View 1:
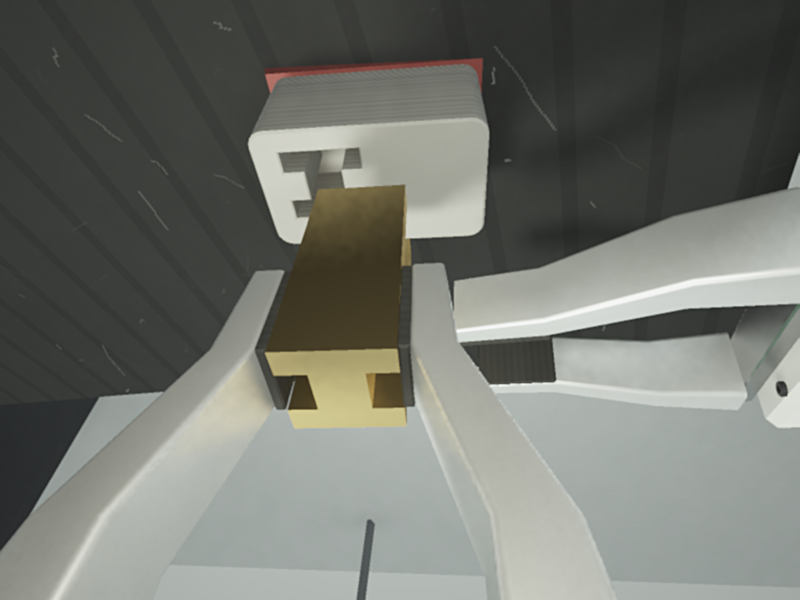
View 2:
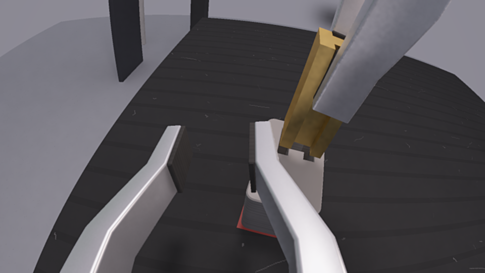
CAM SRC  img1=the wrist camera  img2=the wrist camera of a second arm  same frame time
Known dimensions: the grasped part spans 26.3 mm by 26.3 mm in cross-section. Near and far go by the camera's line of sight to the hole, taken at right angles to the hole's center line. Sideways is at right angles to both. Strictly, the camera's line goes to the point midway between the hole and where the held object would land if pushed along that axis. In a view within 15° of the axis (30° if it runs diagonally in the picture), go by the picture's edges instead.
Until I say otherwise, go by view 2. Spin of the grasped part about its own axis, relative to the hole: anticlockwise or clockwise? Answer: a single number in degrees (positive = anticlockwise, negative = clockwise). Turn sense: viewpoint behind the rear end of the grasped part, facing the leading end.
0
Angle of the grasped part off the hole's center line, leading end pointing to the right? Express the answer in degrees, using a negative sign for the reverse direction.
-6
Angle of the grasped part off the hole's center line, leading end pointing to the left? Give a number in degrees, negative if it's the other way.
6
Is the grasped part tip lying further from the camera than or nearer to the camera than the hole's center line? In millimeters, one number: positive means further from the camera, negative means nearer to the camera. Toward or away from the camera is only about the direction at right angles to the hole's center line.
-15.8
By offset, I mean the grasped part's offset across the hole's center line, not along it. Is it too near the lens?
Yes
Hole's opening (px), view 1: (325, 185)
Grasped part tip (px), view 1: (366, 224)
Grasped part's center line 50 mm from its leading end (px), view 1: (349, 339)
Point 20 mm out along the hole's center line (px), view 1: (317, 222)
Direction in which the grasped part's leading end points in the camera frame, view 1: [0.03, -0.66, 0.75]
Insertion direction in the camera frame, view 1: [0.03, -0.73, 0.68]
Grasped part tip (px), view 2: (301, 137)
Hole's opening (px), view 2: (297, 143)
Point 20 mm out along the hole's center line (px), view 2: (304, 123)
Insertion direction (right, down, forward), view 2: [-0.08, 0.71, 0.70]
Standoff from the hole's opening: 21.3 mm
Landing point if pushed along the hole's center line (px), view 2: (294, 159)
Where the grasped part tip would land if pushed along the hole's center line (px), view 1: (371, 185)
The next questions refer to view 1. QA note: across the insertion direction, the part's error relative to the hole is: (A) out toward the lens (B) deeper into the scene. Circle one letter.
A
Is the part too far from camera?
No
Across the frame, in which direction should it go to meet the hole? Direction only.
left
